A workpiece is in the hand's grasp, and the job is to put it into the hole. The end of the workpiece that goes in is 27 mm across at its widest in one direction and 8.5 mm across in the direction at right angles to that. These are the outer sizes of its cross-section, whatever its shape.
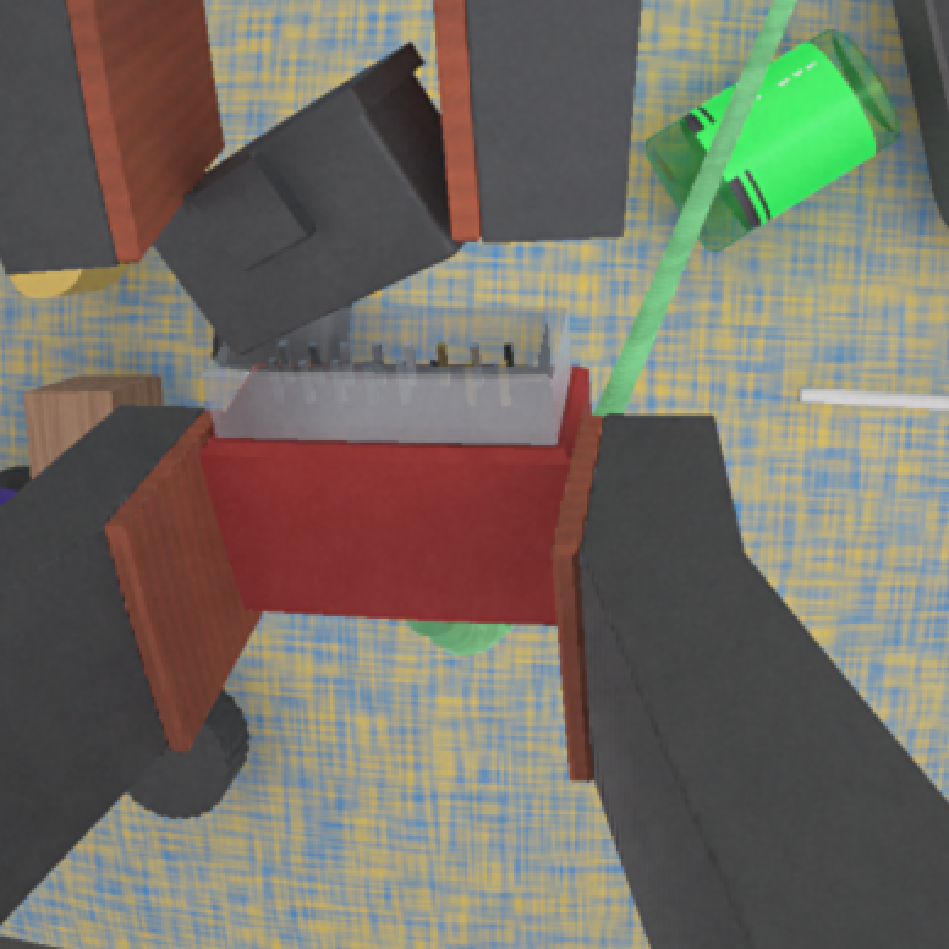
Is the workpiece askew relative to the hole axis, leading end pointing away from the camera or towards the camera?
towards
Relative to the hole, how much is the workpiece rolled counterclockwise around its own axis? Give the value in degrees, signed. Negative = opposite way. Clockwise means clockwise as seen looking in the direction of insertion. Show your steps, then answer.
Across its leading end, its midline runs from (258, 333) to (480, 227)
Matched to the hole, that would run from (240, 355) to (494, 207)
So it's rolled about 16° clockwise
Answer: -16
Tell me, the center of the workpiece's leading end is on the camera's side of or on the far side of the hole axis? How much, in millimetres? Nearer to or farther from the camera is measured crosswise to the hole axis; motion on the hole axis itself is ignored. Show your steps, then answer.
Leading end at (358, 284), hole at (385, 338)
Gap along the axis ≈ 7.3 mm
Pushed straight in, it lands at (370, 363)
Its miss has a component of 22.3 px towards the camera
Scale that way ≈ 5.72 px/mm
Offset = 22.3 / 5.72 = 3.9 mm
Answer: 3.9 mm to the camera's side
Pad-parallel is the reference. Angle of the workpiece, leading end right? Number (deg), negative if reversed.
+29
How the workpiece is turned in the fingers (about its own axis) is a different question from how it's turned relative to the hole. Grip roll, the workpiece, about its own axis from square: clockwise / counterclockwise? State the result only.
clockwise
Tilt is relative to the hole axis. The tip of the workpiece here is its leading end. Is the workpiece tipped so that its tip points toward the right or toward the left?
Its tip points toward the right.
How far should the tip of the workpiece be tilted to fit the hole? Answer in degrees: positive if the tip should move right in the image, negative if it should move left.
-27°
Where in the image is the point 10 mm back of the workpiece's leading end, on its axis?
(287, 184)
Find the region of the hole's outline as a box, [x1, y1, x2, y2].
[221, 312, 549, 367]
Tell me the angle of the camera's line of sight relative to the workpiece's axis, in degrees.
78
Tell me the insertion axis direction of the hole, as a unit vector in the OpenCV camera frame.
[-0.01, 0.86, 0.51]
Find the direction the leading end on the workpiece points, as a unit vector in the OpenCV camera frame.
[0.48, 0.77, 0.41]
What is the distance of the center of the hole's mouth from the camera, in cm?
10.0 cm
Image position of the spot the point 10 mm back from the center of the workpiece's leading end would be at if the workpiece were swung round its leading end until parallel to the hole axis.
(342, 169)
